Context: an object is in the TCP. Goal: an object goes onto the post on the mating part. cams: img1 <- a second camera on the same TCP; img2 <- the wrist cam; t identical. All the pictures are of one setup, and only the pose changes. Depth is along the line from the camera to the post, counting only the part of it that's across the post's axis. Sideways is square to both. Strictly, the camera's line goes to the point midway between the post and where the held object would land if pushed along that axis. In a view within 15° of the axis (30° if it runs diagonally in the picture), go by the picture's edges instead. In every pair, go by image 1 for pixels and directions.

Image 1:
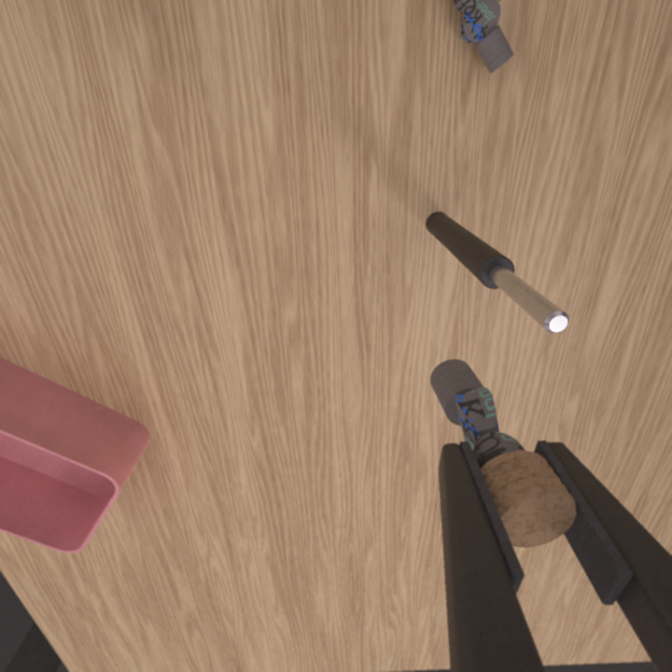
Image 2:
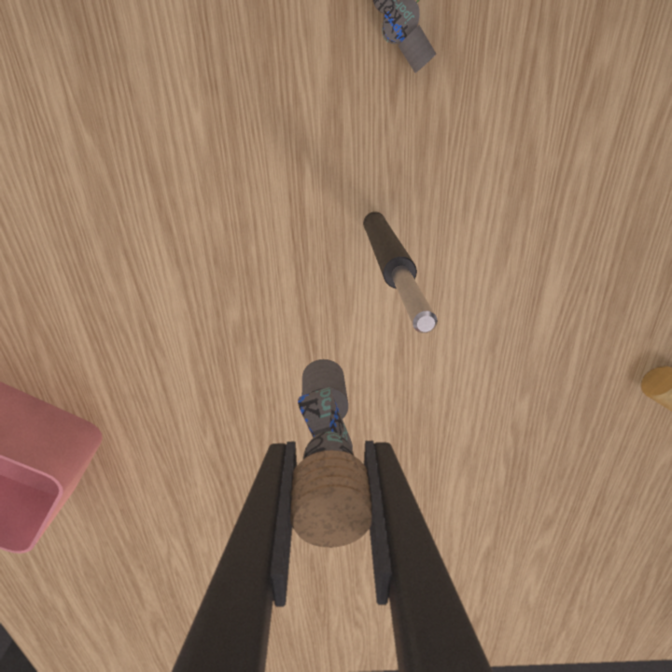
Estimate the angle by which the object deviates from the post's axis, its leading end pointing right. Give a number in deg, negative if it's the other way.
-2
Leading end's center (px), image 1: (450,376)
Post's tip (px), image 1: (558,323)
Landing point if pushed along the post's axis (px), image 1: (448,372)

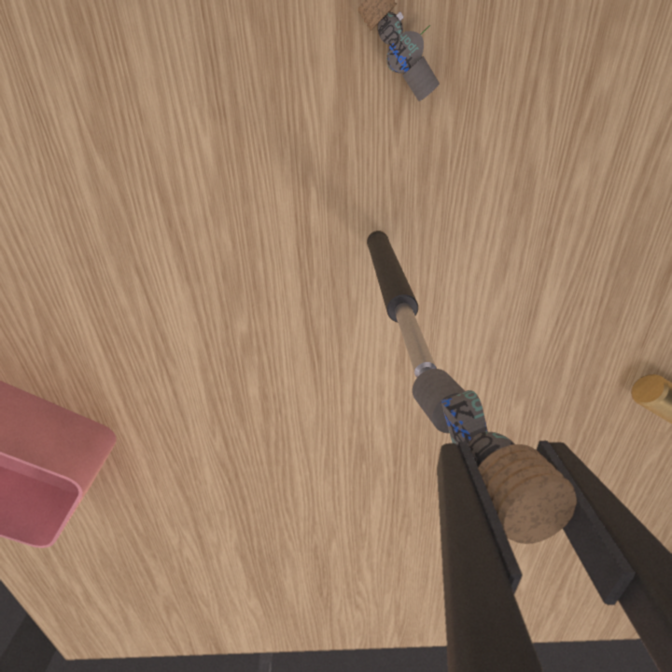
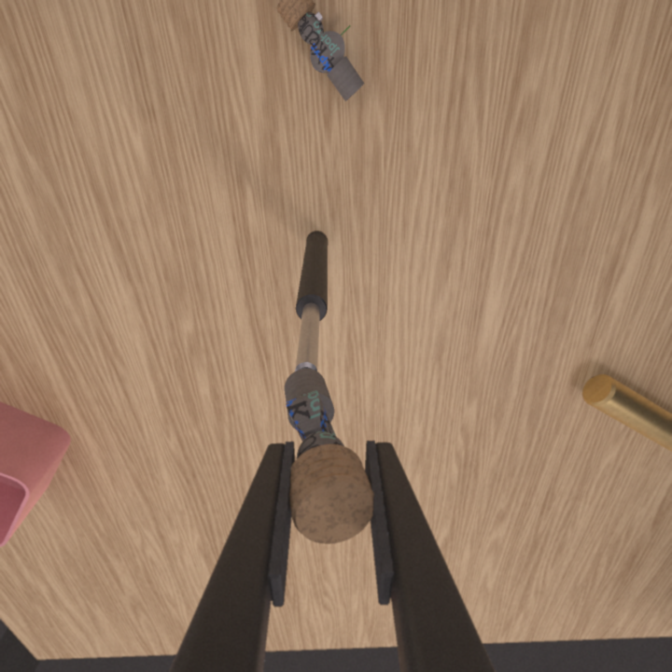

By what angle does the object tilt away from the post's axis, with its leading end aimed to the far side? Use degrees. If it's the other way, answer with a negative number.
4

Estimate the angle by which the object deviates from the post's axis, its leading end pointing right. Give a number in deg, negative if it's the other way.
-12
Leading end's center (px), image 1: (431,386)
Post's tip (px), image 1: (426,373)
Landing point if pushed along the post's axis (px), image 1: (426,373)
